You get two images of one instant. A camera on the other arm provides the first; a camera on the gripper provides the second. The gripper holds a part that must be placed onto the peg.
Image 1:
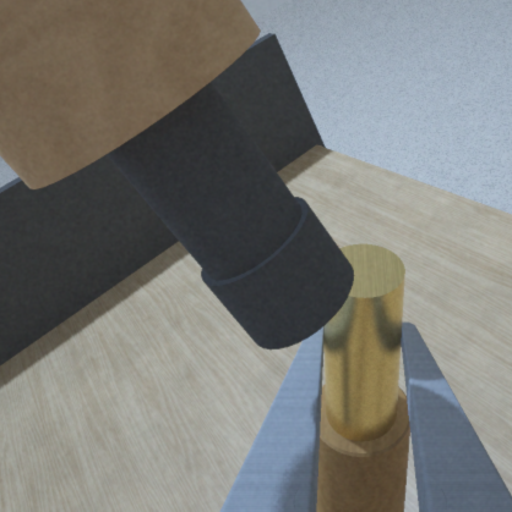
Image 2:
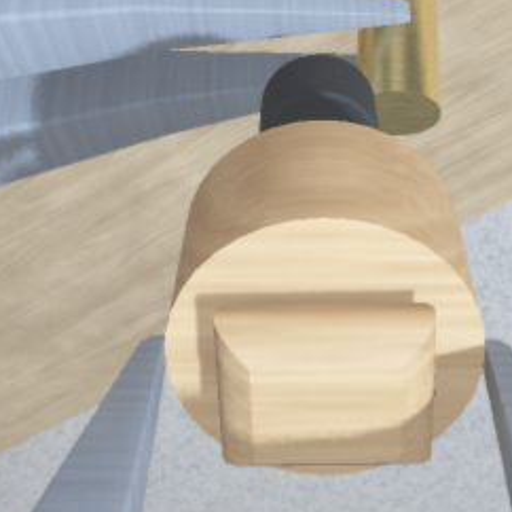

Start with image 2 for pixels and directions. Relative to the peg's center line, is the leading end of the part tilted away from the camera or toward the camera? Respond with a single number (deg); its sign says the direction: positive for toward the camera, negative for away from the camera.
-31
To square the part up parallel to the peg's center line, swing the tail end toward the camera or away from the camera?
Away
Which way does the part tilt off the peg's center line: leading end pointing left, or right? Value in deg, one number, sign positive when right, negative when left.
-3
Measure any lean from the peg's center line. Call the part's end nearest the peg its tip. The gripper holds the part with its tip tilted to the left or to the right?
The tip is tilted to the left.
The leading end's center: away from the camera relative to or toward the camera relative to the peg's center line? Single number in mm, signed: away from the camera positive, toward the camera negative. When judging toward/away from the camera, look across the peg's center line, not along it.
-12.4
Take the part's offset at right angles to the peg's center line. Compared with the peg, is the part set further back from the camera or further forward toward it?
Further forward
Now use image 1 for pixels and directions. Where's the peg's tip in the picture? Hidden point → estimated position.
[363, 269]
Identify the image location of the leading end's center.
[303, 301]
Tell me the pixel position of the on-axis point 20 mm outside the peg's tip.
[364, 194]
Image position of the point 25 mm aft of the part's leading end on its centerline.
[229, 206]
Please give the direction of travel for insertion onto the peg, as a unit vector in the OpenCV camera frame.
[0.00, 0.88, 0.47]
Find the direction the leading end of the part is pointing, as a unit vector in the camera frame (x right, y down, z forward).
[0.51, 0.78, 0.35]
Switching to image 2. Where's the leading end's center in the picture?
[318, 105]
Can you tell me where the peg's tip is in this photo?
[398, 113]
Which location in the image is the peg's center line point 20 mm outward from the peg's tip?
[399, 195]
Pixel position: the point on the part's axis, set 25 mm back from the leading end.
[319, 167]
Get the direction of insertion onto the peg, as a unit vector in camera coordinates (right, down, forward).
[0.05, -0.80, 0.60]
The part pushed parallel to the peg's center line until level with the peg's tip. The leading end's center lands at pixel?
[319, 81]
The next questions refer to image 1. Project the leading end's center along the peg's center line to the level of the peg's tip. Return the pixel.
[304, 324]
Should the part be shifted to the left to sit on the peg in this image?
No
